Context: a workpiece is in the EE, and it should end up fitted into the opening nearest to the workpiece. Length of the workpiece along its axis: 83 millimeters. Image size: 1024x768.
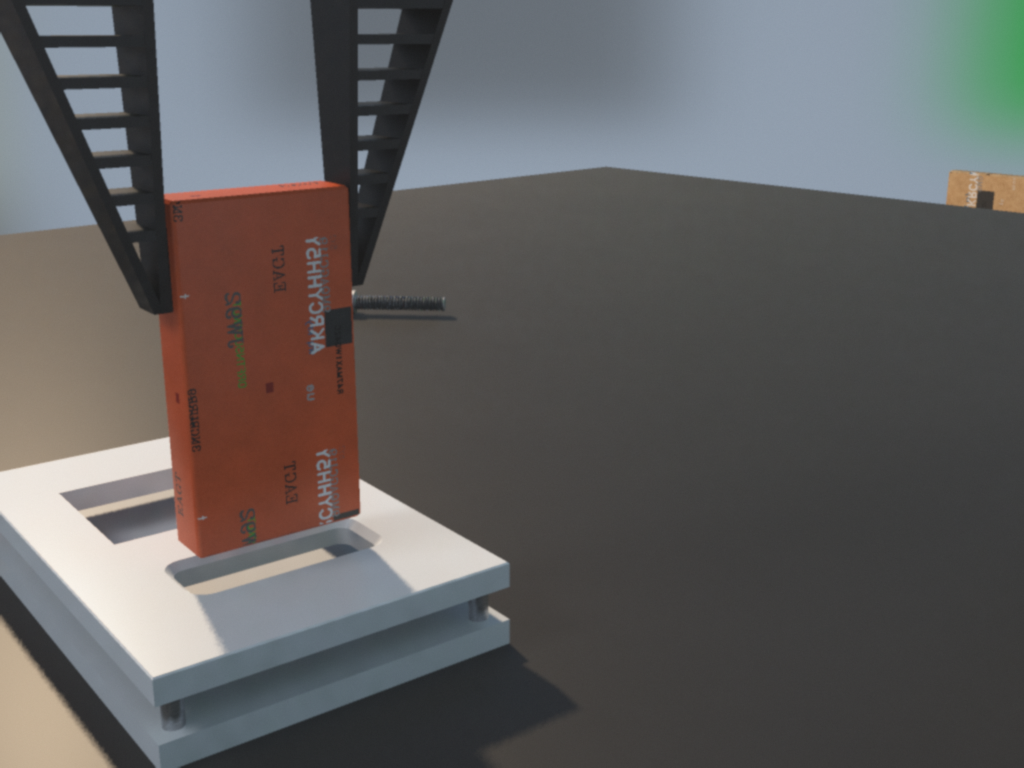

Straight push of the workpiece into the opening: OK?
Yes. It's lined up and straight, so guide it straight in.
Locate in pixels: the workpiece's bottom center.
(272, 528)
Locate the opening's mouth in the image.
(276, 553)
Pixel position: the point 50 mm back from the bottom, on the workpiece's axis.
(259, 332)
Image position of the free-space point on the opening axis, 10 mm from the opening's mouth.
(274, 516)
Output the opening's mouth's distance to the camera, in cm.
30.7 cm
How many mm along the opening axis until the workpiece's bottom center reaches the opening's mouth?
6.1 mm
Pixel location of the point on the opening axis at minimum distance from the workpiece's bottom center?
(275, 530)
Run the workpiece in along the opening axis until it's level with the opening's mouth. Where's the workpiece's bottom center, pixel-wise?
(273, 551)
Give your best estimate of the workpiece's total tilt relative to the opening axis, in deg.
0 degrees
